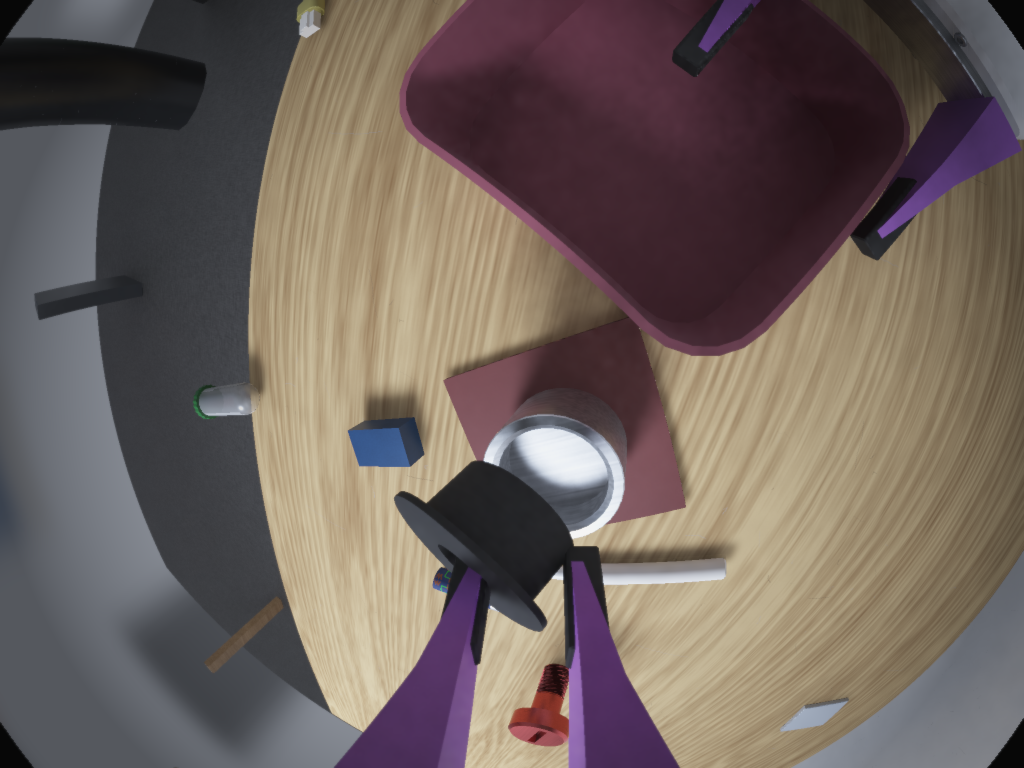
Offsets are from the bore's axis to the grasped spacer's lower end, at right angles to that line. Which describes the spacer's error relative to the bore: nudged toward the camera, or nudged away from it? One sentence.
It's nudged toward the camera.
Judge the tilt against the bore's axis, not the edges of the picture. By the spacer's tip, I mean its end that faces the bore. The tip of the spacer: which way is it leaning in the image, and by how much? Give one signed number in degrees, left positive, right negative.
-15°
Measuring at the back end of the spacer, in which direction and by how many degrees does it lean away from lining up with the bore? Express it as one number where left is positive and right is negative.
+15°
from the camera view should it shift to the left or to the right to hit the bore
to the right
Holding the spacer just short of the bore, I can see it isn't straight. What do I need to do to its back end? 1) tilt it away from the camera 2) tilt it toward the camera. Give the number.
2
